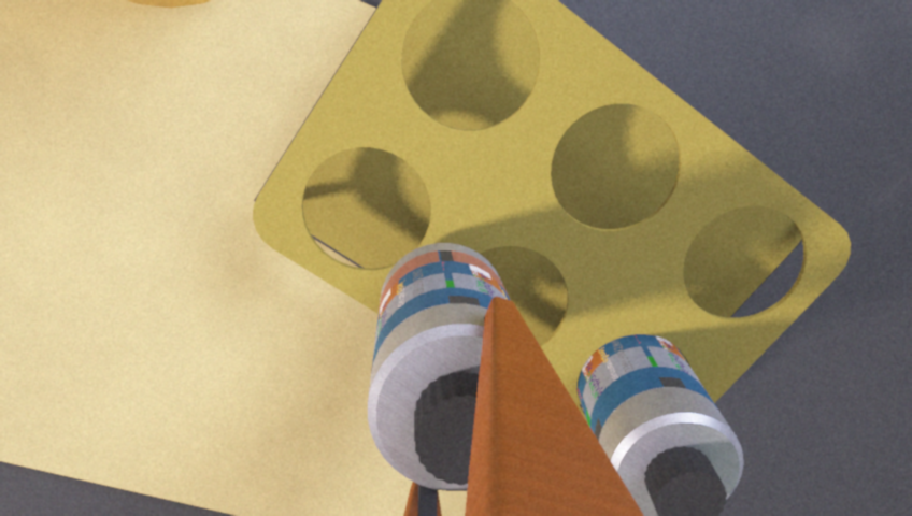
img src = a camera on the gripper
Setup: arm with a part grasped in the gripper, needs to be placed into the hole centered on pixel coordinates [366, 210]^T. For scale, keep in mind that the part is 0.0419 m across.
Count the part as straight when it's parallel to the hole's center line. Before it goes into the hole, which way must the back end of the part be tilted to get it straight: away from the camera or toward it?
The back end must be tilted 7° away from the camera.
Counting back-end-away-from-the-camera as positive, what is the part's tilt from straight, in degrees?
-7 degrees
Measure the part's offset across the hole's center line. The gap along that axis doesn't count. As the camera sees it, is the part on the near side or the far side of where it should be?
the far side
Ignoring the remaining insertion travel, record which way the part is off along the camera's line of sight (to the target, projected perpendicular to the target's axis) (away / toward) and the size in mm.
Away, 25.4 mm
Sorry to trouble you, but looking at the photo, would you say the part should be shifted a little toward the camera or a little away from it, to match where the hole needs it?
toward
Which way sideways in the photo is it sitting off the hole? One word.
right
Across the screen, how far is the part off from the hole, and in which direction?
28.9 mm to the right
